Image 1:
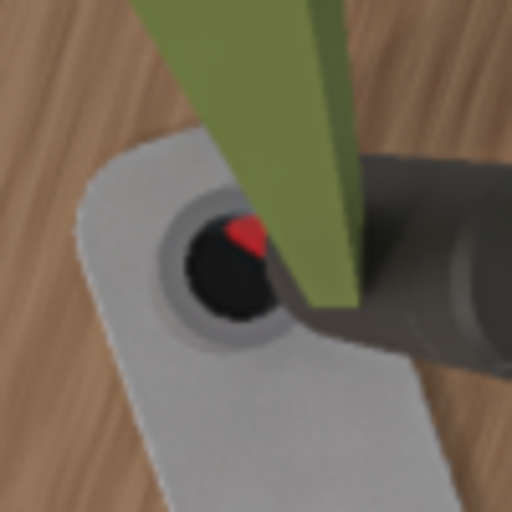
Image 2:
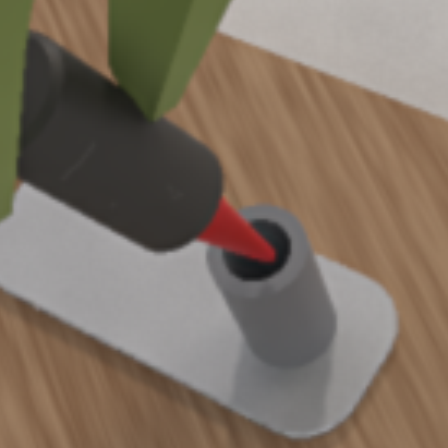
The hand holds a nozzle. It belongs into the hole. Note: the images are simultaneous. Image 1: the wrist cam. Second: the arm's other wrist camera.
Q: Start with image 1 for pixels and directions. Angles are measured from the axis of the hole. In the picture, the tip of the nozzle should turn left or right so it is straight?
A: right
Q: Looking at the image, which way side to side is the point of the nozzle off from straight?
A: Left
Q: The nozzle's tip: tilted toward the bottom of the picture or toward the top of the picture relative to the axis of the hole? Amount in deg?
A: up, 7°
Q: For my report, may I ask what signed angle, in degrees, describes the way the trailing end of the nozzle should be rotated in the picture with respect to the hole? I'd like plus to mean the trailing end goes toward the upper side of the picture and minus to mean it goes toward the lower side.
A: +7°
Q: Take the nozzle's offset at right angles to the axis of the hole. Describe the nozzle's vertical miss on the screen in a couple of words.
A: Too far up
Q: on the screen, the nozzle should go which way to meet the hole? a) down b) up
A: a
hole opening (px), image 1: (239, 267)
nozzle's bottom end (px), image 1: (237, 229)
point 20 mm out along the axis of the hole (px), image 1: (255, 252)
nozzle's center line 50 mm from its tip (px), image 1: (487, 268)
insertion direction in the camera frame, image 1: [-0.21, -0.06, 0.98]
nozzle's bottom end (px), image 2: (269, 256)
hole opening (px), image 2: (256, 250)
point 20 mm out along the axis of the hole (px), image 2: (226, 182)
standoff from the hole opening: 2.3 mm
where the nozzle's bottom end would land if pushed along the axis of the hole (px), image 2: (272, 263)
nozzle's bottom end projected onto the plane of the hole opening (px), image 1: (235, 231)
